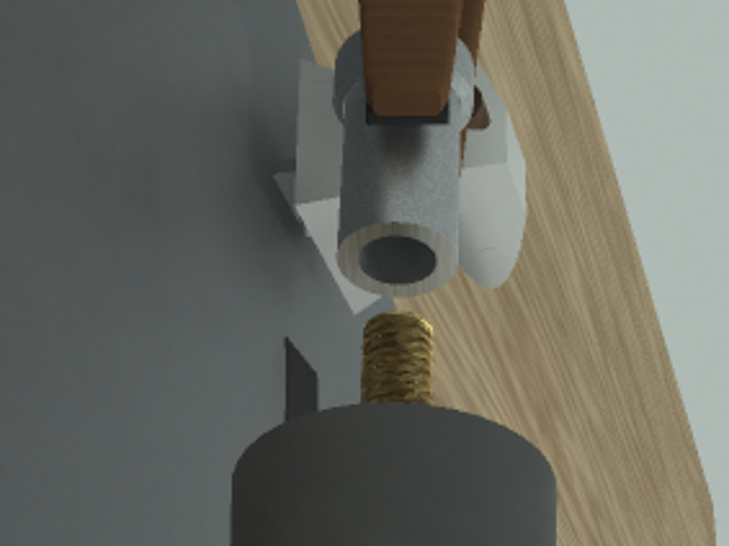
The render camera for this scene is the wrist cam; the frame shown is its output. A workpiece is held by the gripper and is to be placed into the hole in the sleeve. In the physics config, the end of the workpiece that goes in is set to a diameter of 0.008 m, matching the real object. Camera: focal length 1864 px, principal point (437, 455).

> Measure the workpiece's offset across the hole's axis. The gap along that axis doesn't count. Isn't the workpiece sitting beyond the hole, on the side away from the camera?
Yes
